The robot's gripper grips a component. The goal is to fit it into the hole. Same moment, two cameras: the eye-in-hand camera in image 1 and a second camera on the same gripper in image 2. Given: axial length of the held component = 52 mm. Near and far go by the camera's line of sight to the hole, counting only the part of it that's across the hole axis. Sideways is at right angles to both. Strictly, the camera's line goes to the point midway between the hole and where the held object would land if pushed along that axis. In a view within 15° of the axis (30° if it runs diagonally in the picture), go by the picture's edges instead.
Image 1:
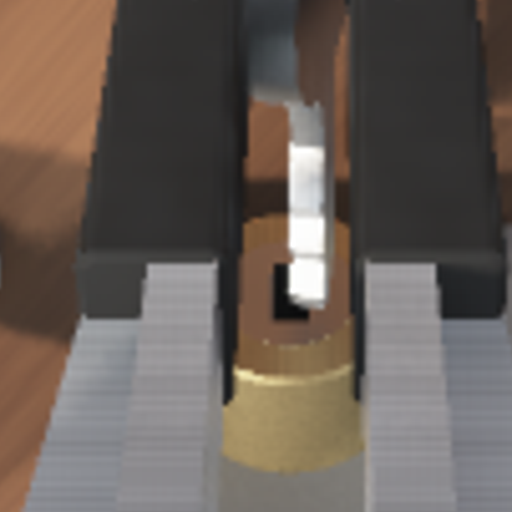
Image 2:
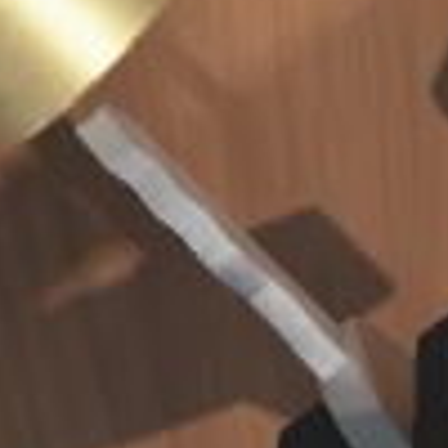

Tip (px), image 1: (311, 298)
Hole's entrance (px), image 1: (290, 292)
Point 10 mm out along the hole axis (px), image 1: (288, 209)
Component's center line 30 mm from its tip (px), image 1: (310, 23)
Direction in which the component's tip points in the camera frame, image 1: [0.00, 0.83, 0.55]
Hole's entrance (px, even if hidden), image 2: (90, 57)
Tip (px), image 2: (90, 116)
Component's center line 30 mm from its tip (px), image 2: (359, 381)
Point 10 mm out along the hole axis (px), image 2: (186, 154)
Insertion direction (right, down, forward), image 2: [-0.63, -0.65, -0.43]
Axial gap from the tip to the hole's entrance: 2.6 mm
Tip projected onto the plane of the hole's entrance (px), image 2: (63, 90)
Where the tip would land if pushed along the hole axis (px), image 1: (311, 319)
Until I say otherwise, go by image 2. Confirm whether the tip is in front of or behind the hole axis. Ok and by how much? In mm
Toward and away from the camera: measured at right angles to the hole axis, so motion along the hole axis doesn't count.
In front, 2.0 mm
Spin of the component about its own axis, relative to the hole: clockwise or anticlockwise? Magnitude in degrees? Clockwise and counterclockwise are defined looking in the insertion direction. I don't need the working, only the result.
Clockwise, 12 deg
